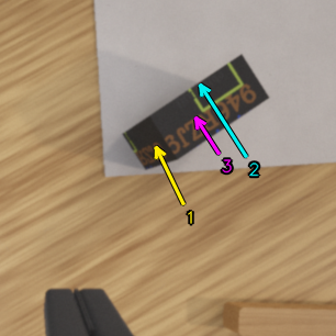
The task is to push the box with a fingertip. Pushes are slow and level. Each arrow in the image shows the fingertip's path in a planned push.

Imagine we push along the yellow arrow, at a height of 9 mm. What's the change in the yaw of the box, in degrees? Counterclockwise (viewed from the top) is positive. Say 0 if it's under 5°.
-20
